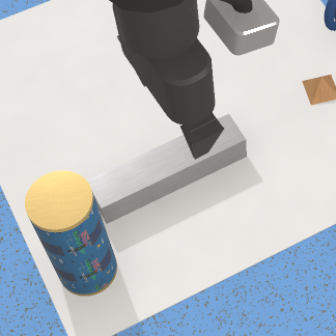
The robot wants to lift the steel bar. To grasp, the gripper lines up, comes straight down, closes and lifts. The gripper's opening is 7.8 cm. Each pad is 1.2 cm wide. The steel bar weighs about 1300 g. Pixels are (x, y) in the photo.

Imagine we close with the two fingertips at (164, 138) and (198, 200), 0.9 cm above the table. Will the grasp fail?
No
